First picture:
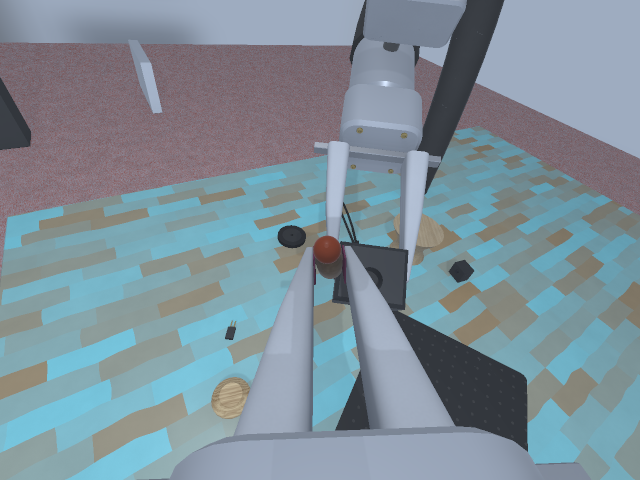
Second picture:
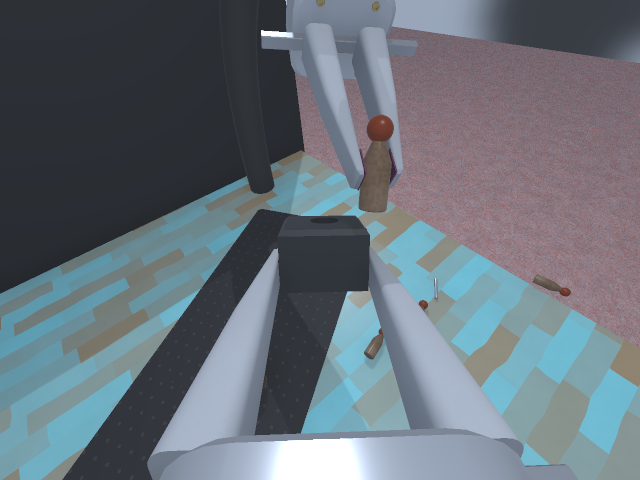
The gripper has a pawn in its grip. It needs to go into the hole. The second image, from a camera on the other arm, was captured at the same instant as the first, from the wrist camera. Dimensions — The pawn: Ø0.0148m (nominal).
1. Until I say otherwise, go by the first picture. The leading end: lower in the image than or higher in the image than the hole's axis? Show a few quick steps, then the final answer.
Leading end at [330, 266], hole at [370, 279]
Gap along the axis ≈ 6.1 mm
Pushed straight in, it lands at [329, 268]
Its miss has a component of 11.3 px toward the top of the picture
Scale that way ≈ 1.63 px/mm
Offset = 11.3 / 1.63 = 6.9 mm
Final answer: higher
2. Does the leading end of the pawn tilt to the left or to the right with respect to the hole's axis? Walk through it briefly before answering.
Leading end at [330, 266]
30 mm back along its center line: [328, 254]
If it were straight, that would be at [331, 256]
The difference has a component of 3.4 px to the left
At about 2.0 px/mm, that's 3.4 / 2.0 = 1.7 mm
Its tail end leans asin(1.7 / 30) = 3° that way, so its leading end points to the right
Final answer: right
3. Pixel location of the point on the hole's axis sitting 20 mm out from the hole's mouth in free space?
[375, 275]
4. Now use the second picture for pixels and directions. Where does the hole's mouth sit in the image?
[324, 220]
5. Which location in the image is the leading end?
[372, 209]
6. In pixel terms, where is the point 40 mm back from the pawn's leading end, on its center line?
[380, 129]
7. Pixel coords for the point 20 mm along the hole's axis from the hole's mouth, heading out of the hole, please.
[324, 182]
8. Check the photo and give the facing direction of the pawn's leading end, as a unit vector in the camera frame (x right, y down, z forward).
[-0.05, 0.96, 0.27]
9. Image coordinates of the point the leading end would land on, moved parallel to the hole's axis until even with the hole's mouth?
[371, 220]
